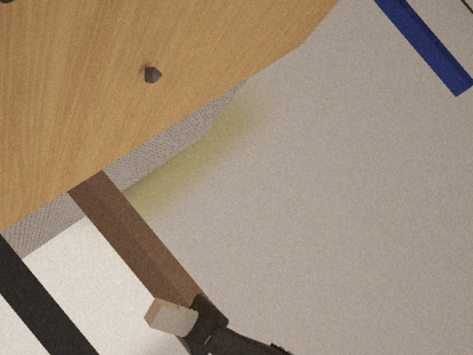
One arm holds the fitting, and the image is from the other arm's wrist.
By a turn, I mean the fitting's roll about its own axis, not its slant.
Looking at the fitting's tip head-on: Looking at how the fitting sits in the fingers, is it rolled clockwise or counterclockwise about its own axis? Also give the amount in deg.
Clockwise, 11.0 deg
